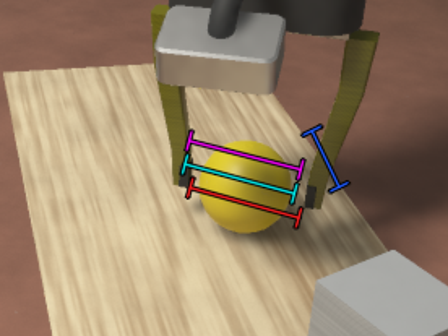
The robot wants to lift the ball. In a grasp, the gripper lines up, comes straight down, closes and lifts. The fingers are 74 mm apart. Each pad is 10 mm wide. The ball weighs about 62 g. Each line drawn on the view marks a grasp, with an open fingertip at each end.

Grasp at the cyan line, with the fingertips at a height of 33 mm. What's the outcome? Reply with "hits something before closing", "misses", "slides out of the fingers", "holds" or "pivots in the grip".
holds
